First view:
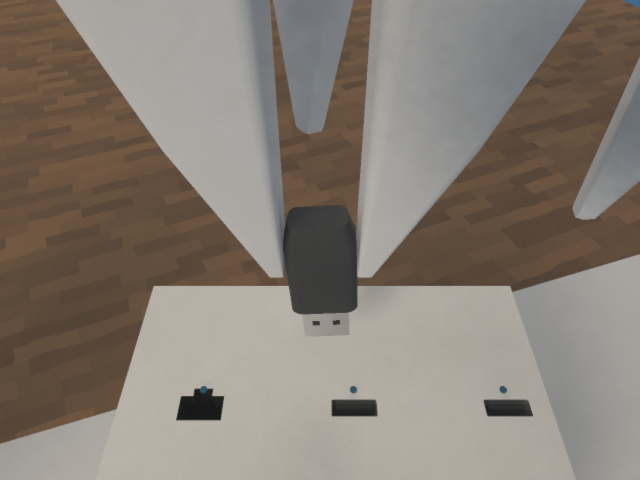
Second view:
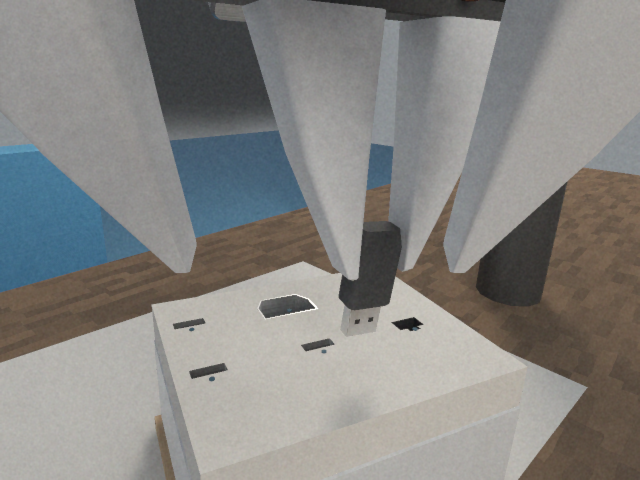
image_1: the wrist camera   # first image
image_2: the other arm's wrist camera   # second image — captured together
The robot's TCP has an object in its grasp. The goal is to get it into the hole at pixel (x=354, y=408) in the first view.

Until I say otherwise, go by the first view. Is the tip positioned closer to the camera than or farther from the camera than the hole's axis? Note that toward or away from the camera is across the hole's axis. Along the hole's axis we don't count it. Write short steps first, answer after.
The first view: tip at [327, 329], hole at [354, 408]
The second view: tip at [357, 331], hole at [317, 344]
Let g be the gap along the axis, d the offset away from the first view's camera, and s the offset to the right in the first view
s ≈ -8.4 mm
In the first view it looks 18.9 mm out along the axis: 0.43 g + 0.9 d + 0.06 s = 18.9
In the second view it looks 5.1 mm out along the axis: 0.84 g - 0.5 d - 0.21 s = 5.1
Solving: g = 13.1 mm, d = 15.3 mm
=> farther
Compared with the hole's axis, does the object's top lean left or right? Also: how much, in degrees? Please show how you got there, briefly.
Tip at [327, 329]
30 mm back along its center line: [320, 247]
If it were straight, that would be at [328, 255]
The difference has a component of 9.2 px left
At about 4.37 px/mm, that's 9.2 / 4.37 = 2.1 mm
Its top leans asin(2.1 / 30) = 4° that way, so its tip points right
=> 4° left
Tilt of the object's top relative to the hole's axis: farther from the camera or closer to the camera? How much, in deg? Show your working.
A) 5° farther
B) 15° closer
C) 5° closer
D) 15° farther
If it were straight, the object would be seen about 34° from end-on
It's seen about 39° from end-on
Its top leans 39 - 34 = 5° farther from the camera, so its tip points closer to the camera
=> A
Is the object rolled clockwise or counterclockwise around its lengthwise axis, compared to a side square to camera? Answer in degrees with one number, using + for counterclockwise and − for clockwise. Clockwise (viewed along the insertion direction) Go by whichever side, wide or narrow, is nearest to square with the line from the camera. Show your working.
Across its tip, its midline runs from [305, 330] to [349, 329]
Square to the camera, that would run from [305, 331] to [349, 327]
So it's rolled about 4° clockwise
=> -4
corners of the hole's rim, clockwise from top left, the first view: [331, 399], [376, 399], [377, 416], [331, 416]
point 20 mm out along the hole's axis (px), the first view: [358, 370]
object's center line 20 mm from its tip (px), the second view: [367, 280]
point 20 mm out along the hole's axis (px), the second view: [319, 297]
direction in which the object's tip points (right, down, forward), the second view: [-0.13, 0.91, 0.39]
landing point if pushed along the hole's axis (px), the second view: [355, 363]
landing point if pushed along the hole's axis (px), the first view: [326, 355]
